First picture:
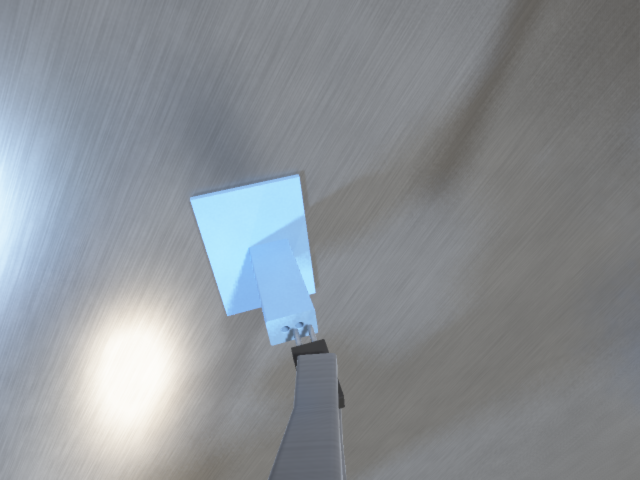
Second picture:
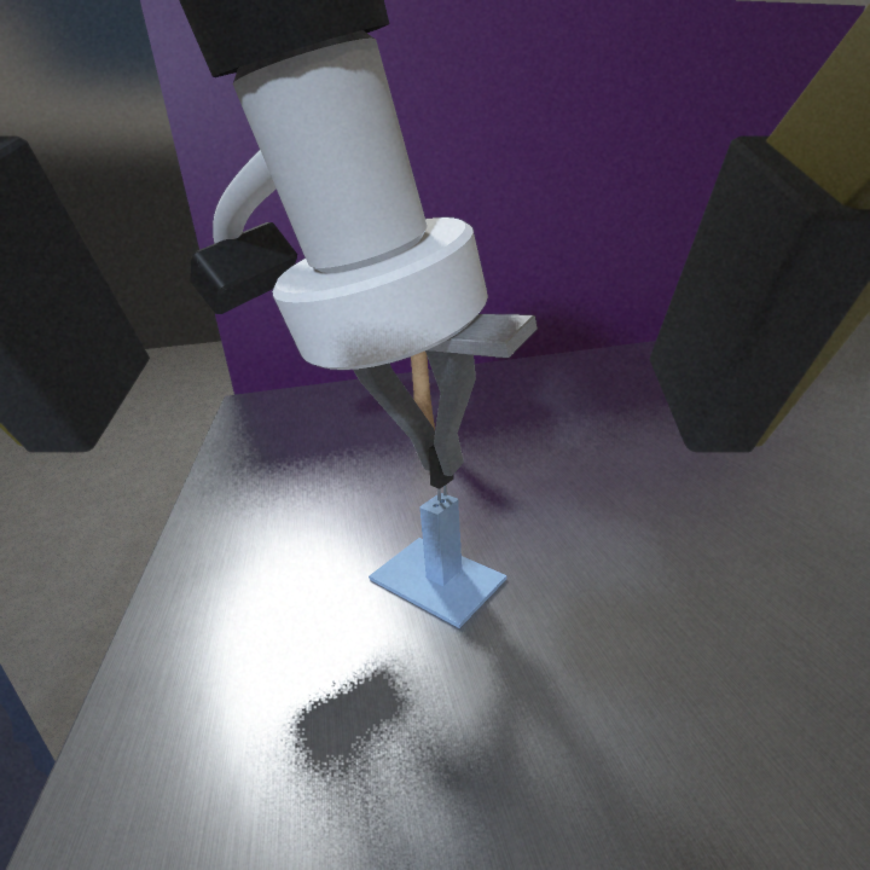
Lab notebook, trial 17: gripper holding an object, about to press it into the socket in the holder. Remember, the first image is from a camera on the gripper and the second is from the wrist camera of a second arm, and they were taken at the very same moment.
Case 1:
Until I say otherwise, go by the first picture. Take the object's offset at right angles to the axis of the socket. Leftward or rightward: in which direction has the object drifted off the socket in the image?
Rightward
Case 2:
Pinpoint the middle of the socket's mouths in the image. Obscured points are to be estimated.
(292, 327)
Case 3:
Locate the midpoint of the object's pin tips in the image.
(302, 328)
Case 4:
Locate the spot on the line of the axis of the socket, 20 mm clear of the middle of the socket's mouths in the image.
(306, 373)
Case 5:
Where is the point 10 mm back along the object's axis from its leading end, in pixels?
(309, 351)
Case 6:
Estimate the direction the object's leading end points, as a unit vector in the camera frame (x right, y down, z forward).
[-0.26, -0.60, 0.76]
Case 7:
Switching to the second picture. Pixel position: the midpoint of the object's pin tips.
(442, 497)
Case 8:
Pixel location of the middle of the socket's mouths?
(439, 503)
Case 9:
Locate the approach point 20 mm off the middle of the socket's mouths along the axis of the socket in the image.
(436, 468)
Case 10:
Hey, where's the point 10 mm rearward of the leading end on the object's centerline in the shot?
(441, 480)
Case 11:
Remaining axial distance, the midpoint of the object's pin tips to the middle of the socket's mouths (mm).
2 mm
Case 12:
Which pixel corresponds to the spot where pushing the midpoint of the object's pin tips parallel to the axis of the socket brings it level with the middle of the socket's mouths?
(442, 500)
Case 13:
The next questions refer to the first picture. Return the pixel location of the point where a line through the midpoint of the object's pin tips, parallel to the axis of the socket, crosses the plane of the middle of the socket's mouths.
(301, 324)
